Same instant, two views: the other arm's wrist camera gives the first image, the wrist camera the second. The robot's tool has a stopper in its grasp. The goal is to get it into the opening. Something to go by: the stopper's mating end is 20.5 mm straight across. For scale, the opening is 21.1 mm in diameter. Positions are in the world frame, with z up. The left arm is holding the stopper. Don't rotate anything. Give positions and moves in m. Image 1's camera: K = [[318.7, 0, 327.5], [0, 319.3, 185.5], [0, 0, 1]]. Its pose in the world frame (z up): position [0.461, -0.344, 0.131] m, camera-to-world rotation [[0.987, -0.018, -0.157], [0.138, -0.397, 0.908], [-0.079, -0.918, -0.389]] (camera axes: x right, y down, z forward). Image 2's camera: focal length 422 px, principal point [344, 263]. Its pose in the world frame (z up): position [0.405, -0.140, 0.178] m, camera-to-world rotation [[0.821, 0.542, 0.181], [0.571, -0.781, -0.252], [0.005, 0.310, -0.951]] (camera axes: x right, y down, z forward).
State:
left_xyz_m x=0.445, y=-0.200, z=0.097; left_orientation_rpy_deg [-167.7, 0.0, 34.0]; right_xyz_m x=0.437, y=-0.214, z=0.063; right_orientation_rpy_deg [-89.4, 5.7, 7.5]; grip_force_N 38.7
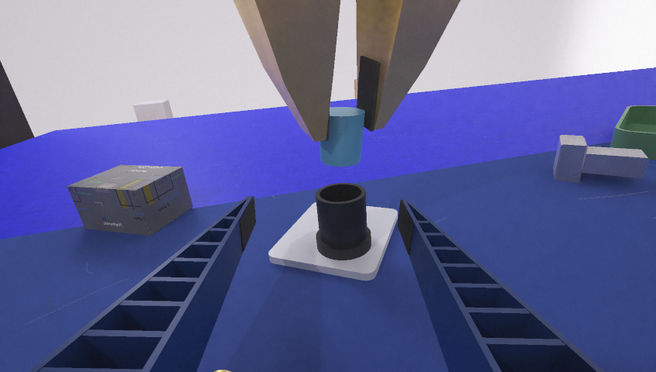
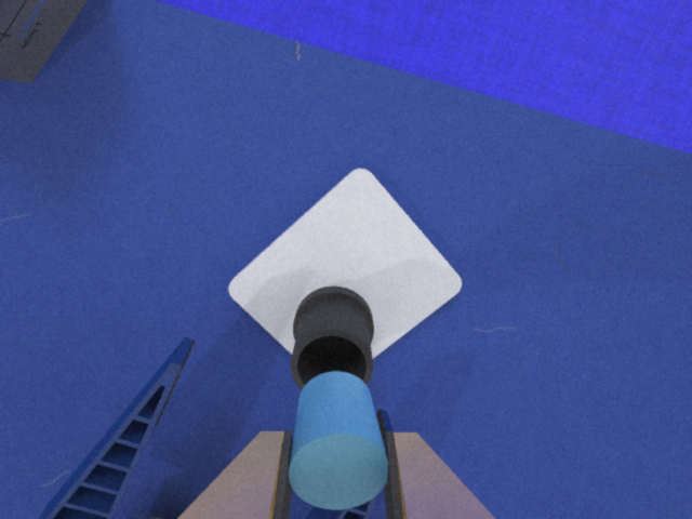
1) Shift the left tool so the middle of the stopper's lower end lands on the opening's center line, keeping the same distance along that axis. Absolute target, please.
x=0.444, y=-0.201, z=0.097

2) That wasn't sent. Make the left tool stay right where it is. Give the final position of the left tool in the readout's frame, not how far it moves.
x=0.445, y=-0.200, z=0.097
